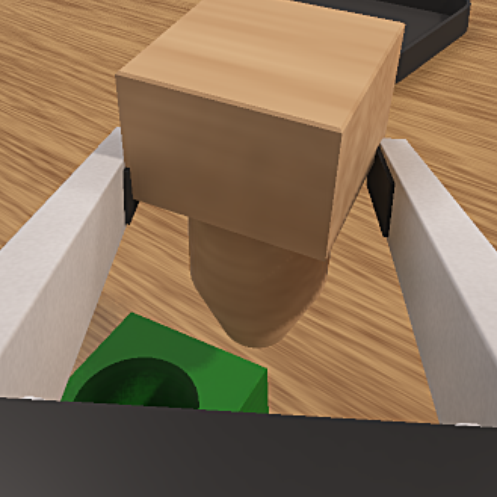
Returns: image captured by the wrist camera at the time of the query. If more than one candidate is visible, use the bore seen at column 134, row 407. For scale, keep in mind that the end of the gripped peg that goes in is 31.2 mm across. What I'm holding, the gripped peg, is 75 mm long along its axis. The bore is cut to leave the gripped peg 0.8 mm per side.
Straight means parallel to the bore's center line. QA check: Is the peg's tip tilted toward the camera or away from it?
The tip is tilted 6° away from the camera.
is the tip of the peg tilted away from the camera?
yes
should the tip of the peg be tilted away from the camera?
no
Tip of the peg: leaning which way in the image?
Left
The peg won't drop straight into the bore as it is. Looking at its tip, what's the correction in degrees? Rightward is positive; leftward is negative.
+3°
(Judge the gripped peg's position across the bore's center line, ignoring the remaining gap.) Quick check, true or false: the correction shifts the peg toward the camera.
True
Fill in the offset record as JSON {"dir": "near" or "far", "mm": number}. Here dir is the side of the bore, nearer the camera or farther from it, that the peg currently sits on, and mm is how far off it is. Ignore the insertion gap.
{"dir": "far", "mm": 2.7}
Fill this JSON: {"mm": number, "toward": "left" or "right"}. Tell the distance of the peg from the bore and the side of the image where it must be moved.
{"mm": 32.3, "toward": "left"}
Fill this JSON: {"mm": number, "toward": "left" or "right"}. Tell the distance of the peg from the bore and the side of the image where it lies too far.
{"mm": 32.3, "toward": "right"}
